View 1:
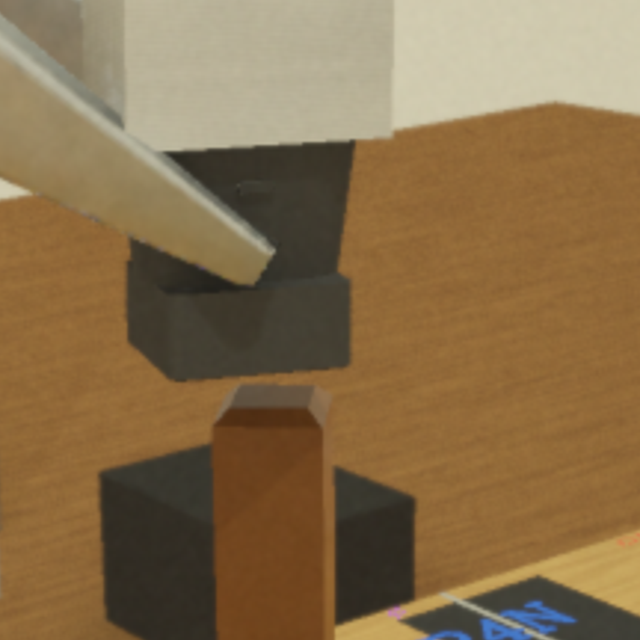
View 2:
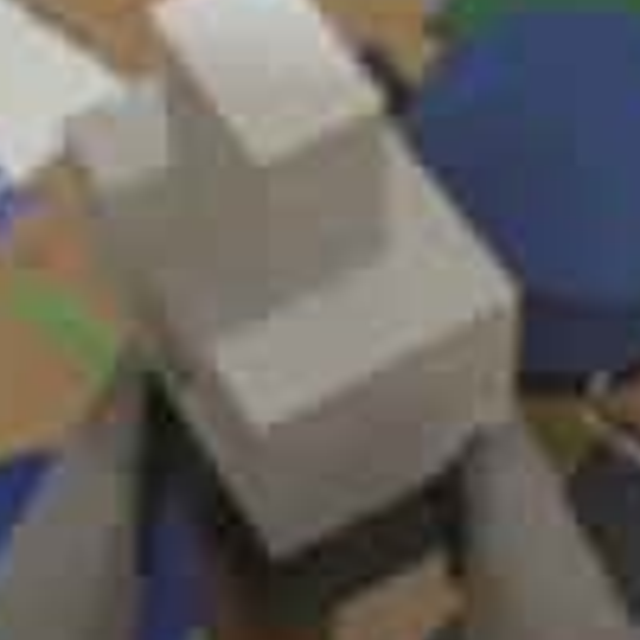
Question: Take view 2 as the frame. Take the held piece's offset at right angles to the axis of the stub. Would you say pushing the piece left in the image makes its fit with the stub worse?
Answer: No

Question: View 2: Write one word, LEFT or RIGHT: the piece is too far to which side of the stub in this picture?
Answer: RIGHT

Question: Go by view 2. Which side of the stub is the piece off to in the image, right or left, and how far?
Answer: Right, 4.9 mm

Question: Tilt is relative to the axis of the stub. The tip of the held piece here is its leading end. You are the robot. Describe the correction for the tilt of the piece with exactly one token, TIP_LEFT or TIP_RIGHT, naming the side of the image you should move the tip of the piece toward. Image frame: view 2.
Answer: TIP_LEFT

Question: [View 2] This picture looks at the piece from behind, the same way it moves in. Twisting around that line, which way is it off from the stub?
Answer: Counterclockwise.

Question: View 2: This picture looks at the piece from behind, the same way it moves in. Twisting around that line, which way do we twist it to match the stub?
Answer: Clockwise.

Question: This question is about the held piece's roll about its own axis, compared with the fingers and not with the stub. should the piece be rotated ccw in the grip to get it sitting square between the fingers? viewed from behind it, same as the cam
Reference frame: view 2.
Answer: no

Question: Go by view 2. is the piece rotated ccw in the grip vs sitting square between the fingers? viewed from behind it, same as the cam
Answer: yes

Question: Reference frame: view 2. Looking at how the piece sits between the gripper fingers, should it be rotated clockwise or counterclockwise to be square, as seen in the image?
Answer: Clockwise

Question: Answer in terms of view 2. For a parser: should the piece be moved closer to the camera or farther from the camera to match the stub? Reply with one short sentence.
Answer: It should be moved farther from the camera.
